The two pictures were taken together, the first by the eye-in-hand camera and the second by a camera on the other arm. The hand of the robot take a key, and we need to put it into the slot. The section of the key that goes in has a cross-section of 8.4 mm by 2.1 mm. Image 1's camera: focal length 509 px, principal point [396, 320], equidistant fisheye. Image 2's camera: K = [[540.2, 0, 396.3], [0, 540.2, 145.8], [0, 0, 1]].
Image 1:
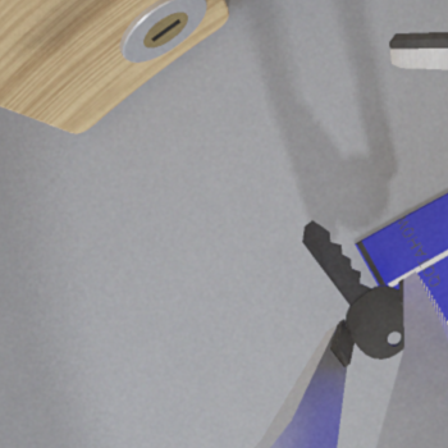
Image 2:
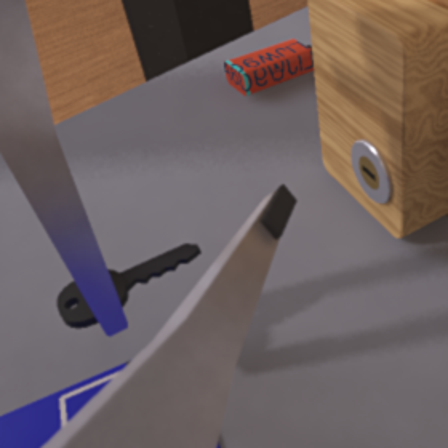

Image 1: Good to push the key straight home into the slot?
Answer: No. Move the key 1 mm to the left and 1 mm away from the viewer. Then slide it straight in.
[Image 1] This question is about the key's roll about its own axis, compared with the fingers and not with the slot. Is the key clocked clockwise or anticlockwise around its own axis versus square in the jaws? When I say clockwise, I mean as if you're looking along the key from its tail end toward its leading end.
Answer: Clockwise
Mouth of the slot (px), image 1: [166, 30]
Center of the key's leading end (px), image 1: [308, 223]
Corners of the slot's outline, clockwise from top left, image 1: [150, 38], [178, 18], [181, 22], [153, 42]
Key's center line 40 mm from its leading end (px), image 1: [397, 343]
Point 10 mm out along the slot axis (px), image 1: [183, 55]
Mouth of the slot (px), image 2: [368, 172]
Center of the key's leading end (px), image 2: [199, 248]
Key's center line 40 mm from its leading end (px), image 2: [67, 309]
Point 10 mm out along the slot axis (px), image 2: [347, 182]
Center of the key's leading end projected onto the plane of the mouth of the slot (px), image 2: [370, 171]
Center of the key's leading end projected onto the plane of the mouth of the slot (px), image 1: [167, 26]
